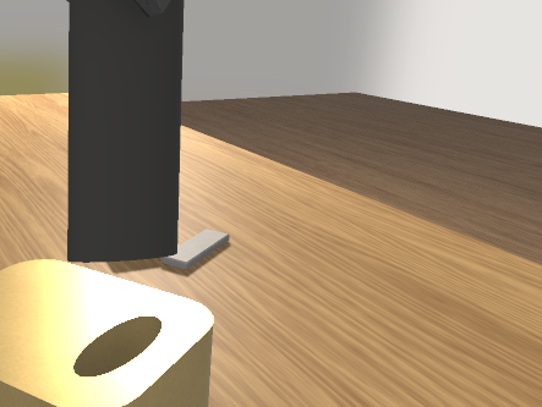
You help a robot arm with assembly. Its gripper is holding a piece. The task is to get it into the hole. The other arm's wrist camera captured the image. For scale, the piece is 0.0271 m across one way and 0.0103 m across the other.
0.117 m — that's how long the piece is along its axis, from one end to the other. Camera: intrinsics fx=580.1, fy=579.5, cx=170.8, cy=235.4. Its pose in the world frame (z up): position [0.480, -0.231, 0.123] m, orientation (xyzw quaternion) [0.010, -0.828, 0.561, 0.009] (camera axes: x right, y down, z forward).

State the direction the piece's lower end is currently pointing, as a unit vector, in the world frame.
[0.00, 0.27, -0.96]
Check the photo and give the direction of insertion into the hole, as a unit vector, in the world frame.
[0.00, 0.00, -1.00]
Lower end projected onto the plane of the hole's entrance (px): (126, 341)
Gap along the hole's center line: 21 mm
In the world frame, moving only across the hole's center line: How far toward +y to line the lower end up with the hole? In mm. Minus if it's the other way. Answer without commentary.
+1
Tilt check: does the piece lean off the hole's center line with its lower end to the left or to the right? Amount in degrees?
Left, 1°
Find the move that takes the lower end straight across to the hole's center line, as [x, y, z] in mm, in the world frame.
[1.1, 0.8, 0.0]
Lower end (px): (125, 256)
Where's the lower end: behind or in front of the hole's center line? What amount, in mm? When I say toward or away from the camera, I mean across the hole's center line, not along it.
Behind, 1 mm
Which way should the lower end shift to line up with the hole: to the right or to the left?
Left
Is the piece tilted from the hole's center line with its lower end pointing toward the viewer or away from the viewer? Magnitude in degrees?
Toward, 16°
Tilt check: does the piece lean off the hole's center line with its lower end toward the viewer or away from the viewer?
Toward
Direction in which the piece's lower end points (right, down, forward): [-0.02, 0.99, 0.10]
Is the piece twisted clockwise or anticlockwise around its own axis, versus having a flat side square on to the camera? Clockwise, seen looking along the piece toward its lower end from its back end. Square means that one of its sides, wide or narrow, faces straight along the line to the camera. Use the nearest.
Anticlockwise
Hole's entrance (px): (120, 343)
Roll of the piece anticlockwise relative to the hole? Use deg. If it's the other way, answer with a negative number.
-20
